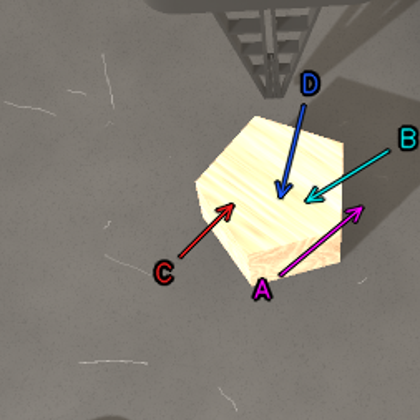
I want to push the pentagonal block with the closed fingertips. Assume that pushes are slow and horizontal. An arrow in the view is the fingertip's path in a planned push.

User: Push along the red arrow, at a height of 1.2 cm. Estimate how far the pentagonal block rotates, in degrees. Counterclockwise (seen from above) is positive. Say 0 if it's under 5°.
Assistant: -18
